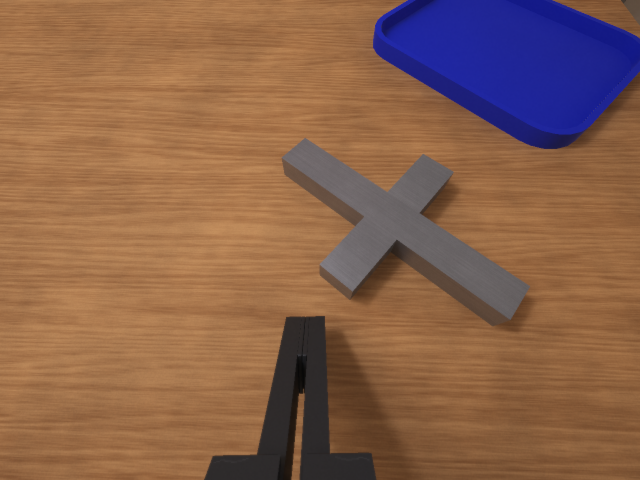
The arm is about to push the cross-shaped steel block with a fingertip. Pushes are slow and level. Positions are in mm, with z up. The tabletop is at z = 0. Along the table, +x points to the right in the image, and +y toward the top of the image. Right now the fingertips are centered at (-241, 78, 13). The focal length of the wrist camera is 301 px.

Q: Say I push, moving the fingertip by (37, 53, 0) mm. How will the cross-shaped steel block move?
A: It slides along with almost no turn.

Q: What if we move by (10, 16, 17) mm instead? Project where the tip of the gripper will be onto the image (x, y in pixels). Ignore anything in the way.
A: (324, 295)

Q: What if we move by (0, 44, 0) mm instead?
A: (307, 257)
